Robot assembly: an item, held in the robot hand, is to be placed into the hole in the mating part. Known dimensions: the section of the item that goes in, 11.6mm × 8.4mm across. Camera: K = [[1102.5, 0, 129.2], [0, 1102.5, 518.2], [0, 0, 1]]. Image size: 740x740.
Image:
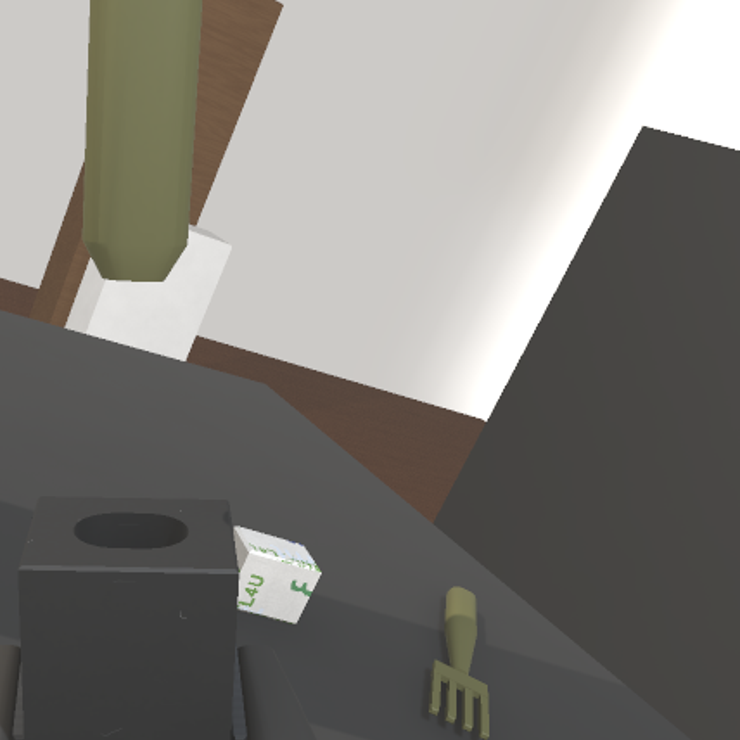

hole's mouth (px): (131, 530)
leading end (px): (133, 279)
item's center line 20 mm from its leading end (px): (142, 86)
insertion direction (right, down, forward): [-0.01, 0.92, 0.39]
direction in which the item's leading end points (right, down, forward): [-0.05, 0.95, 0.30]
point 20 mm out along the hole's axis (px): (132, 364)
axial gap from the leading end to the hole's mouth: 28.5 mm
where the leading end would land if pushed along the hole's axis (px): (131, 515)
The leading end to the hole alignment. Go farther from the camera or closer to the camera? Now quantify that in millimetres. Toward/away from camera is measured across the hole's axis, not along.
closer, 4.5 mm
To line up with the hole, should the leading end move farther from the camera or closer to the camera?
closer
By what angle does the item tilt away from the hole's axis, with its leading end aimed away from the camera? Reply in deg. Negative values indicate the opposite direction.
-5
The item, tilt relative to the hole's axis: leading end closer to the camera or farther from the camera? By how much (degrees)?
closer, 5 deg
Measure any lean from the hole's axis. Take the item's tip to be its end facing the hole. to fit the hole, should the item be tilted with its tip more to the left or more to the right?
right
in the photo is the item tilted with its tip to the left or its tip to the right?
left
